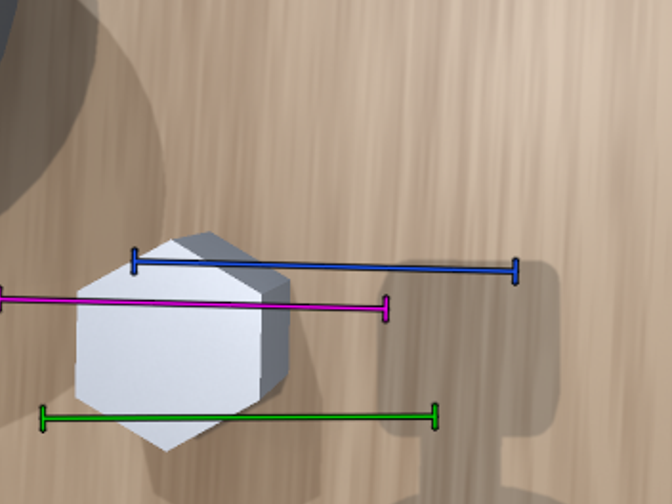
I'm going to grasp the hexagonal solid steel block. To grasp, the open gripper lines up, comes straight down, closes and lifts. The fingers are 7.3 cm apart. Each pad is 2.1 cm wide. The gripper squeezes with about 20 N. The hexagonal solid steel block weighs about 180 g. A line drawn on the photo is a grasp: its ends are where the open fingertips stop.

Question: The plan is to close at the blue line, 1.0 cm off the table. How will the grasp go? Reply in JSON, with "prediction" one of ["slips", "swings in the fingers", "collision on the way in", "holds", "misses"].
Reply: {"prediction": "collision on the way in"}
